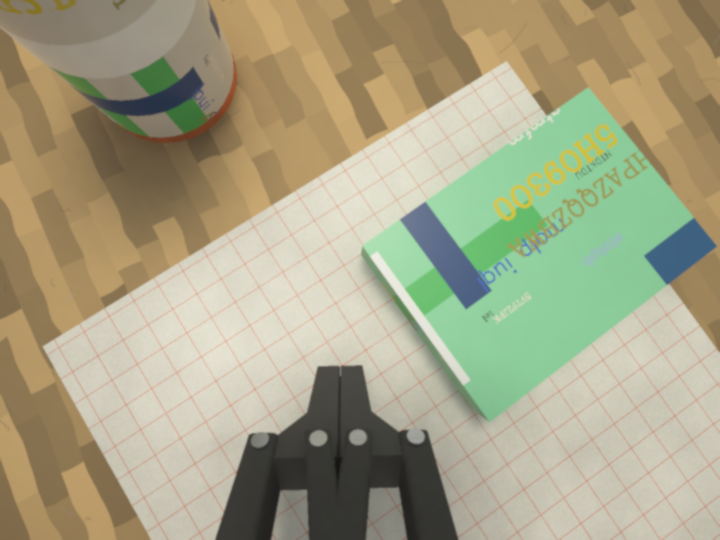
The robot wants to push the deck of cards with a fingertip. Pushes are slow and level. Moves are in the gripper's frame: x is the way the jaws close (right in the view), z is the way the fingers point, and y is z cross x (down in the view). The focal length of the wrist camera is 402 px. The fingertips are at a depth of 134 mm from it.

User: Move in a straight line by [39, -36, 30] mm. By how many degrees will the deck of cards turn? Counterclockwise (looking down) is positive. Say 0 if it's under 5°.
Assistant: -14

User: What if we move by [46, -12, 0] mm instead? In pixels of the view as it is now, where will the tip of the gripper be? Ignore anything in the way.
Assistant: [483, 354]

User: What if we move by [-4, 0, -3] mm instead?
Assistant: [326, 390]
